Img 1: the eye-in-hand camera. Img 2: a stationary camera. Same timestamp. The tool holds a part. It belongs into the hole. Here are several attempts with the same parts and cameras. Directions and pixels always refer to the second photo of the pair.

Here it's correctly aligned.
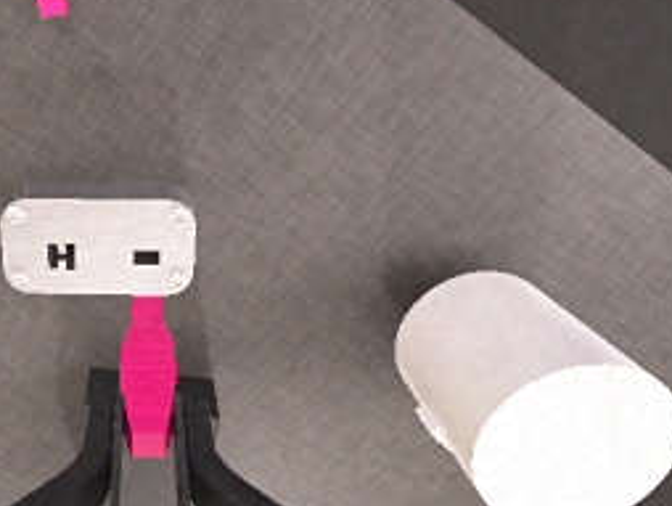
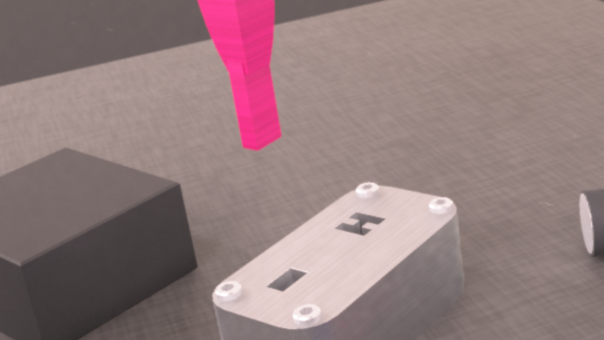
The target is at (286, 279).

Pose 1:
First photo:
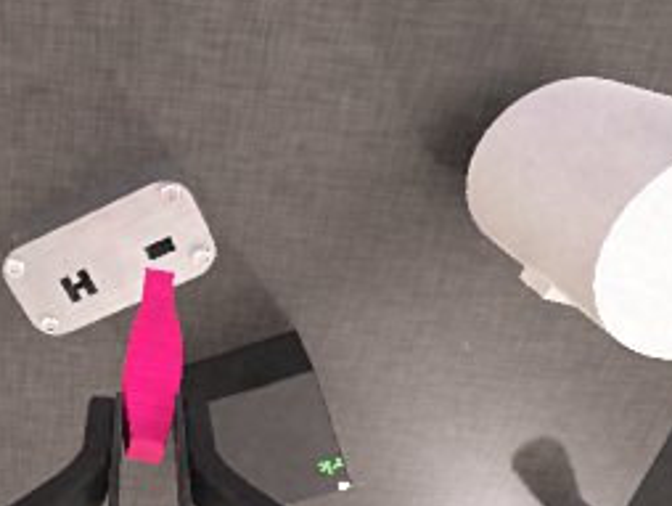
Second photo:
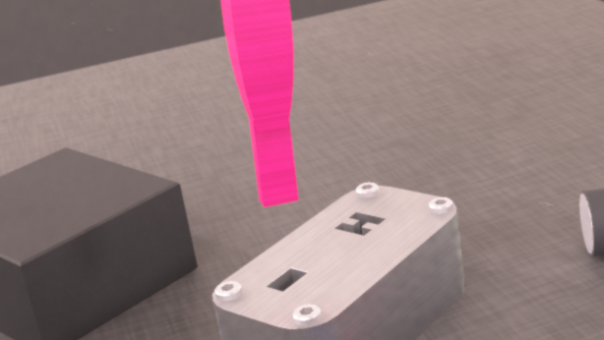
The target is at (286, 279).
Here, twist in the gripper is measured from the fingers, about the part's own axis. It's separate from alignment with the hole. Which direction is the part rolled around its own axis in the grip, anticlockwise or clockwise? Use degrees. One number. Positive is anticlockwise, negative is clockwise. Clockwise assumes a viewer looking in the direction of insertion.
-8

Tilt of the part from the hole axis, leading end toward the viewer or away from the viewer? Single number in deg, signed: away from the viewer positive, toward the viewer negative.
-7

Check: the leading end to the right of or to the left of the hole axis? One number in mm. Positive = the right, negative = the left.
1

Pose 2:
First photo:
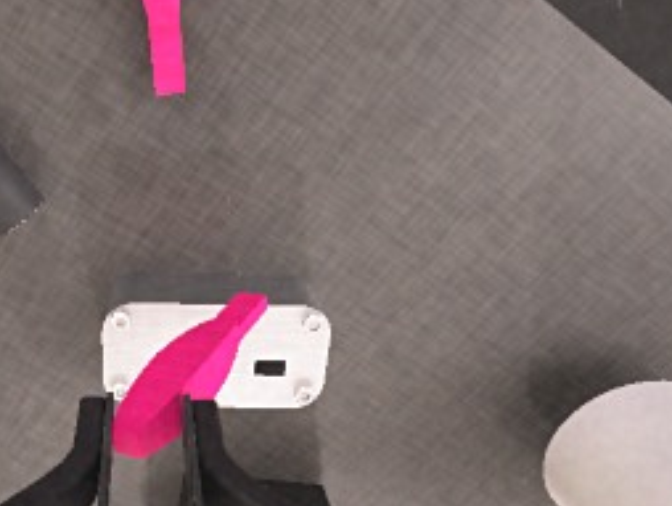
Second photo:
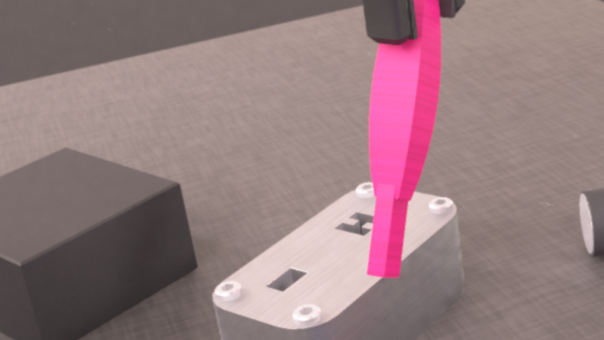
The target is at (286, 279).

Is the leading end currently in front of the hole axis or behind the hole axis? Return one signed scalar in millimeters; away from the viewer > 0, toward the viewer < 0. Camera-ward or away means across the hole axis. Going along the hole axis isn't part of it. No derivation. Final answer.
-10

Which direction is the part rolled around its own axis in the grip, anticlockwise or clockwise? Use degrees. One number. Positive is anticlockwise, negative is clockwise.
11

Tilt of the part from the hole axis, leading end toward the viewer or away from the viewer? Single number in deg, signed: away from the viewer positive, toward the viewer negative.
-26

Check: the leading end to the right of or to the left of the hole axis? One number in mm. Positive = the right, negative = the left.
22

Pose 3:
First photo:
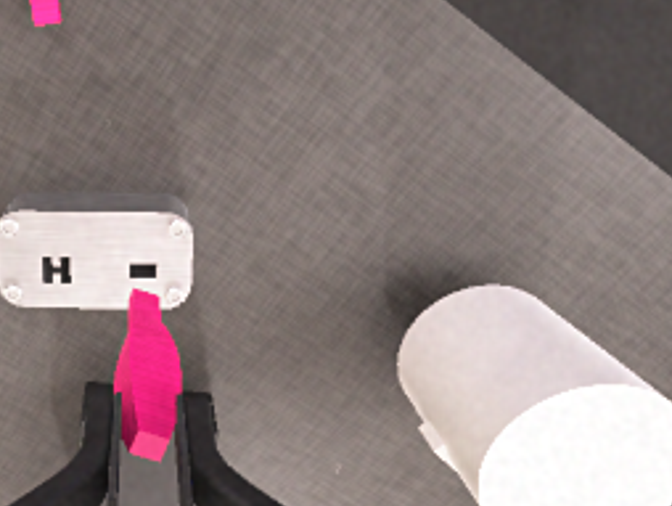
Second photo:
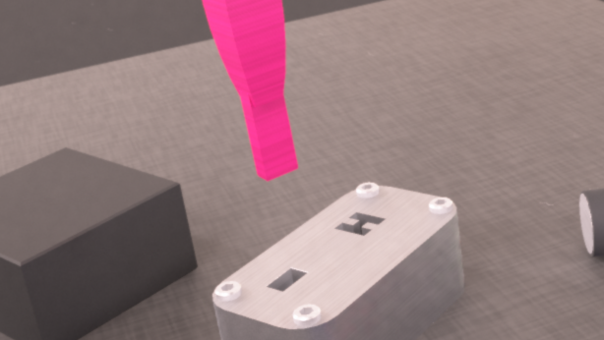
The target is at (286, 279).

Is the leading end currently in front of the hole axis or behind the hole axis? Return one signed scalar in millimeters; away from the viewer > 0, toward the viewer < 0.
-2

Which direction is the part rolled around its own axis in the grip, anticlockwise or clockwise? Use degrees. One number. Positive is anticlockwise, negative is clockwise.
-19

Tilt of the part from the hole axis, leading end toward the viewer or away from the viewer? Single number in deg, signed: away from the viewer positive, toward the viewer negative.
0

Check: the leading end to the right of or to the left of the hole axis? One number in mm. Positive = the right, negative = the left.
2

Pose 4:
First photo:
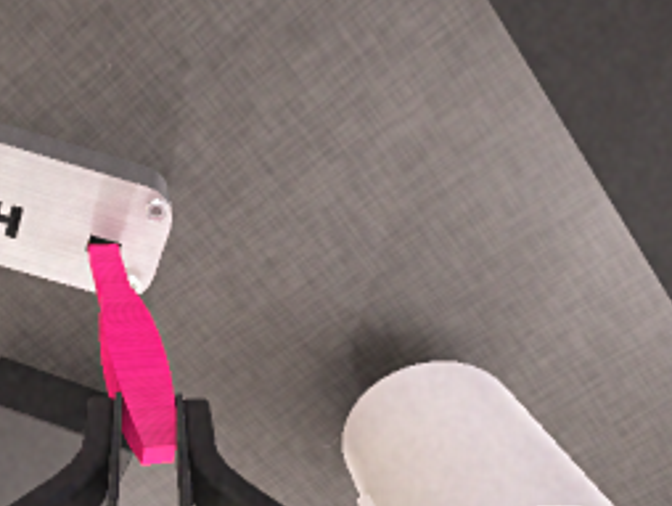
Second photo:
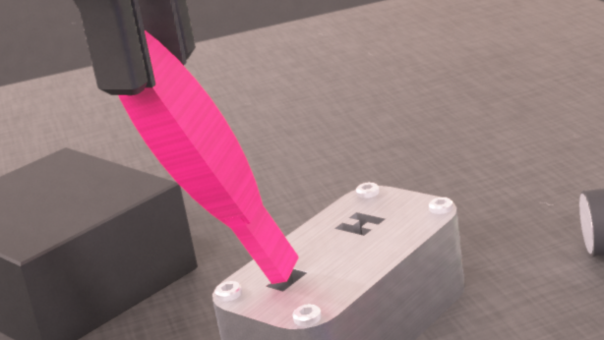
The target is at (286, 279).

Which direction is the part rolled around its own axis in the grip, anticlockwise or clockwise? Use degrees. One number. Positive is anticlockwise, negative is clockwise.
-5

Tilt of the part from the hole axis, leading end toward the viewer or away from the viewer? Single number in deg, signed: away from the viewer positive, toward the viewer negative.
3

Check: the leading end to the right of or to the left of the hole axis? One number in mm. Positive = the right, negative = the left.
0
